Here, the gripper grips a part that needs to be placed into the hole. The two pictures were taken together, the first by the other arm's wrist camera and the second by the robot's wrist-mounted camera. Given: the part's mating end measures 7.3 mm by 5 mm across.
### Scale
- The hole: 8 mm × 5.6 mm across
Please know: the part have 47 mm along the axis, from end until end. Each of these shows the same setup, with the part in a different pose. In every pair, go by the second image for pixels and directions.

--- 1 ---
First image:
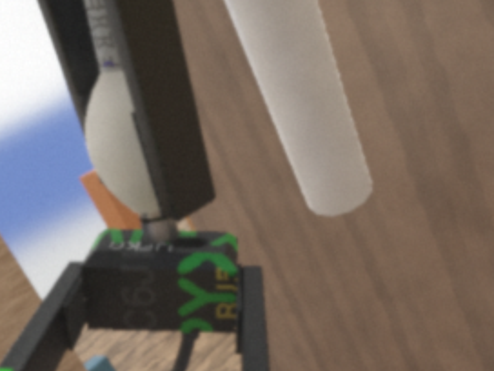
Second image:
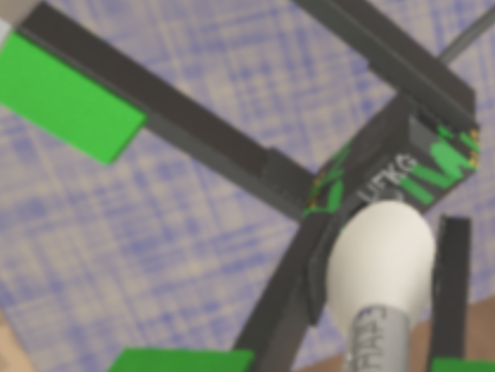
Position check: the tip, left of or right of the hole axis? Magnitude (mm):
2.8 mm right

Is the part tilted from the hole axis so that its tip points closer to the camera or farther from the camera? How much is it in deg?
8° farther

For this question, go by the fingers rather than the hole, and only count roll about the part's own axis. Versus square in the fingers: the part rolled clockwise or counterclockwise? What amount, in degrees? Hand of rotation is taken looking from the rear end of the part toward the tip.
25° clockwise

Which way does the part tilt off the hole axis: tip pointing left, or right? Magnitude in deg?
4° left

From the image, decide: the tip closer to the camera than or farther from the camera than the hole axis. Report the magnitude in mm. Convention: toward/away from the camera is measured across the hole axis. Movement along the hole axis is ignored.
4.8 mm closer
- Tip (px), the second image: (385, 203)
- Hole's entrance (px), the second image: (366, 218)
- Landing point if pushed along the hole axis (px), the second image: (386, 200)

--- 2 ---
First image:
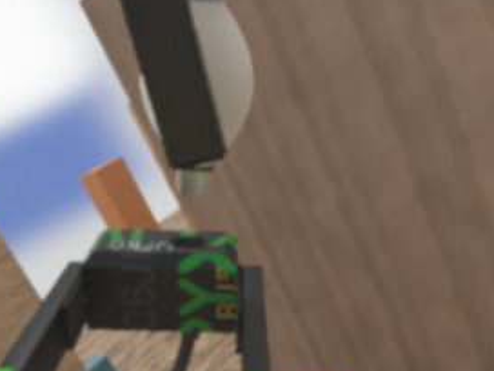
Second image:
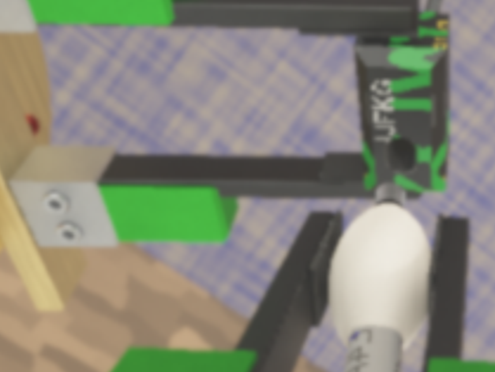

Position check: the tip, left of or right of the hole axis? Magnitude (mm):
0.6 mm left

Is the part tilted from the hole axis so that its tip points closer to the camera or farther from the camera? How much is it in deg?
0°

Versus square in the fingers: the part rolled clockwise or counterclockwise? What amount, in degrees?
10° clockwise

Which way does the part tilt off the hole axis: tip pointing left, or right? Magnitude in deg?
3° left

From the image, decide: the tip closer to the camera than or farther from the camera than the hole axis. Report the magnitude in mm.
1.5 mm farther
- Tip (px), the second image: (390, 198)
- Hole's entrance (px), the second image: (401, 156)
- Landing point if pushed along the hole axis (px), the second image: (397, 162)

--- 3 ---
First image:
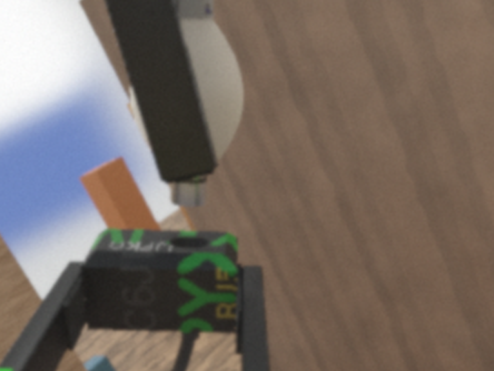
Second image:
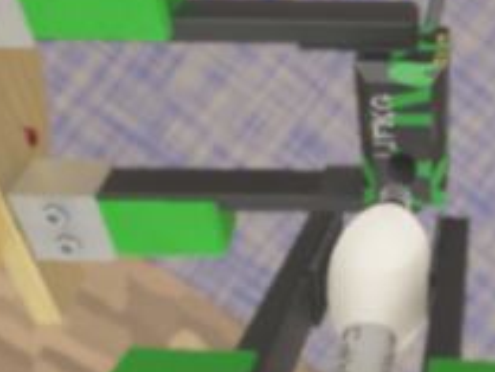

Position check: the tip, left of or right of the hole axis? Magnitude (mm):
0.0 mm

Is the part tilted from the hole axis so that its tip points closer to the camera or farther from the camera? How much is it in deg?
0°

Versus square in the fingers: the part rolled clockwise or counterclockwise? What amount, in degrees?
0°

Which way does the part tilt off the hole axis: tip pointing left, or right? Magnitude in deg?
0°

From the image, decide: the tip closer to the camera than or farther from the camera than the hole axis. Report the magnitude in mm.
0.0 mm
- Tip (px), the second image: (396, 199)
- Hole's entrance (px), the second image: (401, 170)
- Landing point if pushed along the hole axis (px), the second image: (401, 170)

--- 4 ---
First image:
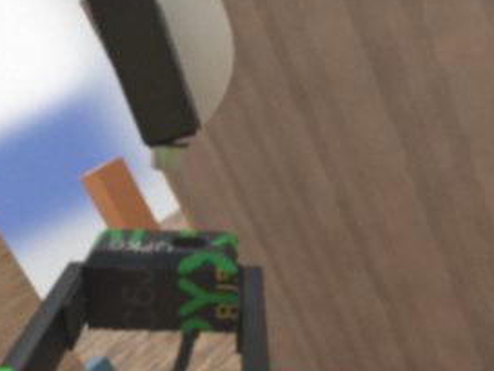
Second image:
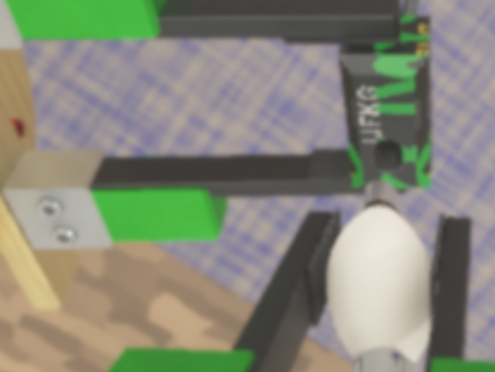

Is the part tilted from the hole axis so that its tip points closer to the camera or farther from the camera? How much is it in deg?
6° closer

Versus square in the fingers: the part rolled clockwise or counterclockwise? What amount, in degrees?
25° counterclockwise

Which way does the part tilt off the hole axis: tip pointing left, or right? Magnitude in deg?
5° left

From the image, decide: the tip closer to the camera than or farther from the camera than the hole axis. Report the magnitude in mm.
3.9 mm closer
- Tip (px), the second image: (382, 193)
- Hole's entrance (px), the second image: (387, 156)
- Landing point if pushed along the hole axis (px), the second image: (388, 140)

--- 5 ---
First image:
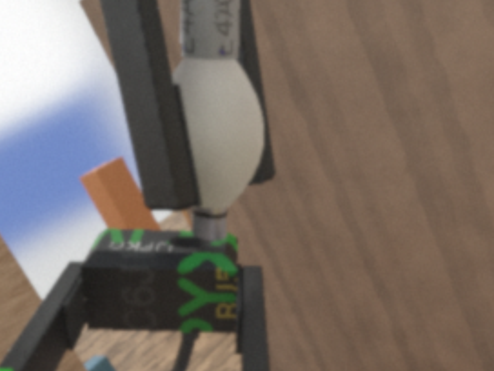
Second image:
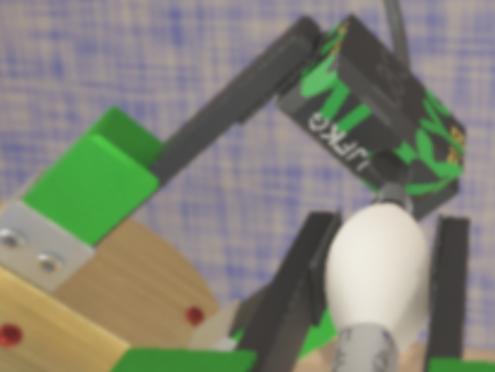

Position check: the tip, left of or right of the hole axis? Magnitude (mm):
1.9 mm right

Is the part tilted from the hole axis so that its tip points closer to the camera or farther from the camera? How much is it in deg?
0°

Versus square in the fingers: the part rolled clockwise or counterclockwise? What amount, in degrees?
15° counterclockwise

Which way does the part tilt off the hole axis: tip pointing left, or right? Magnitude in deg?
0°

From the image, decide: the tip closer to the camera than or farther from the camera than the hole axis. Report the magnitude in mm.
4.5 mm farther
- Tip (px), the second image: (396, 199)
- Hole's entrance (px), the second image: (390, 168)
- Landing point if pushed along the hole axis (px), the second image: (397, 190)

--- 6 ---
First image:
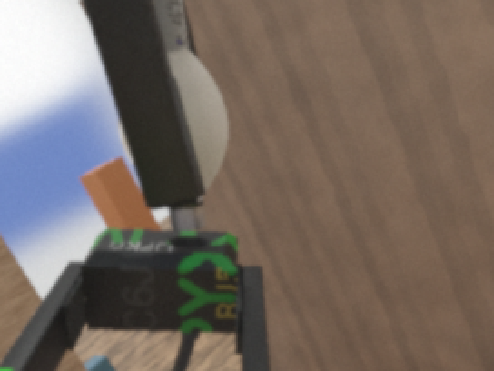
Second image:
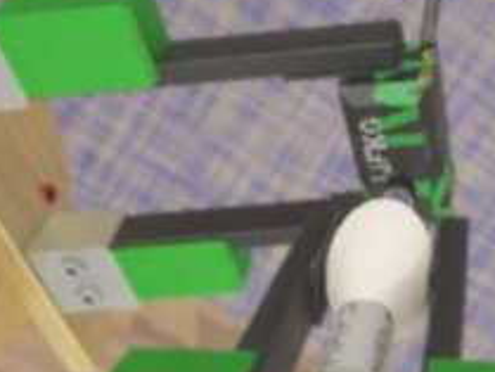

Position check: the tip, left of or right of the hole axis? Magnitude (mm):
0.0 mm

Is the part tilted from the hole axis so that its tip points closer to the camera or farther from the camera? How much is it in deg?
7° farther

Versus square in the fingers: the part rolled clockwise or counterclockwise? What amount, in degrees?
3° counterclockwise

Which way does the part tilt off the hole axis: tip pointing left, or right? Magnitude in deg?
2° right

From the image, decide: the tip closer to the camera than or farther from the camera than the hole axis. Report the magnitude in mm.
0.0 mm
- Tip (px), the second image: (398, 204)
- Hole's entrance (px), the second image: (400, 192)
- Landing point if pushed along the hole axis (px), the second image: (400, 192)
